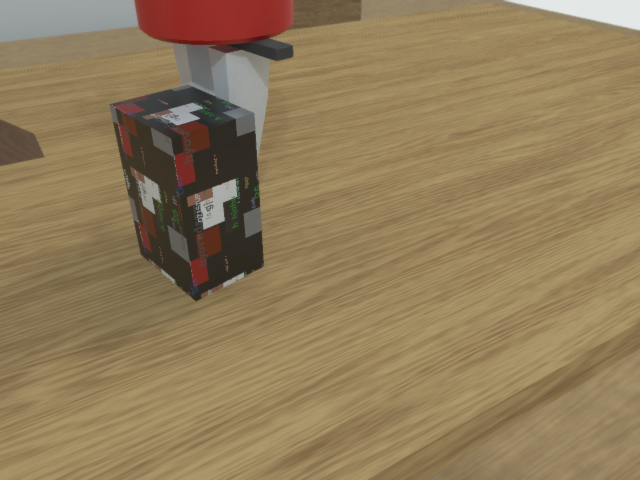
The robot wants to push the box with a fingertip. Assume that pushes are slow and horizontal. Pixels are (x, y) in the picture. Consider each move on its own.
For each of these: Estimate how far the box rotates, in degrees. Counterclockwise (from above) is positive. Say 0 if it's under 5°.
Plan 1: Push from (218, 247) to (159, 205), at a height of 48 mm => -32
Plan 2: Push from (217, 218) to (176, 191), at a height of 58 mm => -11
